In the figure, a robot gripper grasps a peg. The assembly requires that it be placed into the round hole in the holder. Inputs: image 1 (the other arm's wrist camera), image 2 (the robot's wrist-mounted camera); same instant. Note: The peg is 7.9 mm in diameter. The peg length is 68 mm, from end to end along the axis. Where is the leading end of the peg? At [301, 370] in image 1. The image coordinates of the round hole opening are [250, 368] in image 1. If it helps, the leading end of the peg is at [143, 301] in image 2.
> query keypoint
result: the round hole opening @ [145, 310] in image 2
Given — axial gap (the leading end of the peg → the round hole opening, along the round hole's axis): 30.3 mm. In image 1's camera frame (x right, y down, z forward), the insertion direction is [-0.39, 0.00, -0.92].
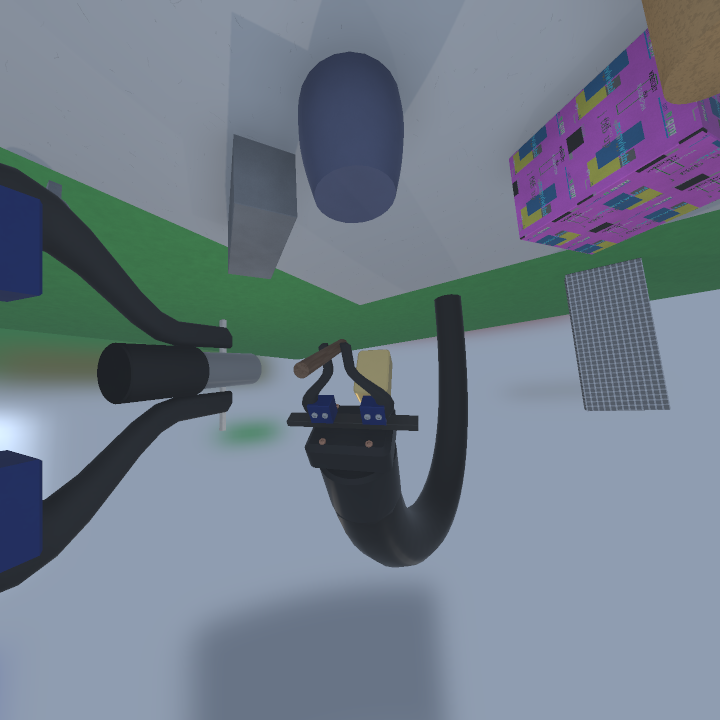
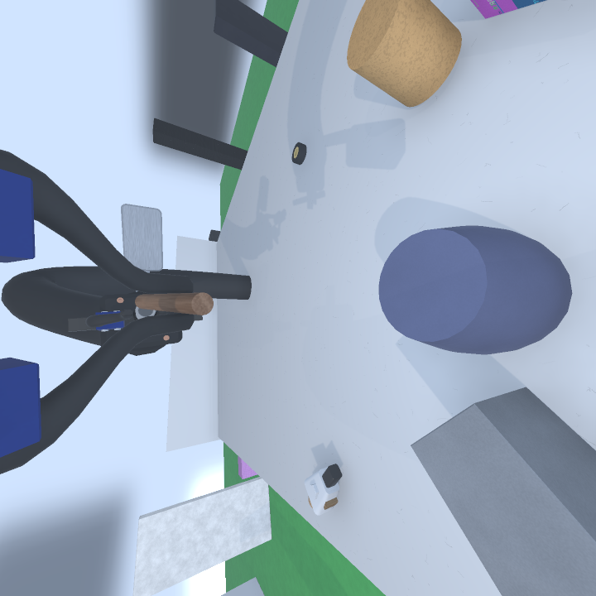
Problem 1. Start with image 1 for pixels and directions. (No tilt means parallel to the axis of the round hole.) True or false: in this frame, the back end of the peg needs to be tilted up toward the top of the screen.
False

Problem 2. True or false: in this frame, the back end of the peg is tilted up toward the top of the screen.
True

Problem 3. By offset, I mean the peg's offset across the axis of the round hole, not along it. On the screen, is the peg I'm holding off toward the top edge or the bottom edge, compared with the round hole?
bottom

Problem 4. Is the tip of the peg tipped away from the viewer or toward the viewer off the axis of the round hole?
toward

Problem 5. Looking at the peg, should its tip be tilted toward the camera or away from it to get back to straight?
away

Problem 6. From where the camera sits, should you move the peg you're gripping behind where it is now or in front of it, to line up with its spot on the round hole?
Behind

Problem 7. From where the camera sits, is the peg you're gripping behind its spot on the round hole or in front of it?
In front
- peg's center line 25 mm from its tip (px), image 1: [320, 358]
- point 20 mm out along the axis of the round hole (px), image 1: [284, 367]
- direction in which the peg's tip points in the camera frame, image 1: [-0.22, 0.23, -0.95]
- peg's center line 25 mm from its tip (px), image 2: [159, 302]
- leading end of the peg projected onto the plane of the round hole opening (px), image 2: [143, 308]
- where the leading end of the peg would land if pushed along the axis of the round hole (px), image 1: [252, 372]

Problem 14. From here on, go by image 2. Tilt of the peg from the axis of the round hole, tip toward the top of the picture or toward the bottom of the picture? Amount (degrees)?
7° up

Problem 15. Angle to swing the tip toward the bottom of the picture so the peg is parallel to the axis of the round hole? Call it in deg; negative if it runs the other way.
7

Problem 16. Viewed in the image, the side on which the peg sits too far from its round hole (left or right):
Left

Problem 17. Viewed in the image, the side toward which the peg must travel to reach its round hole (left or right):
Right

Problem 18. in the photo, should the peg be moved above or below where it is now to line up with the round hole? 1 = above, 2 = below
2
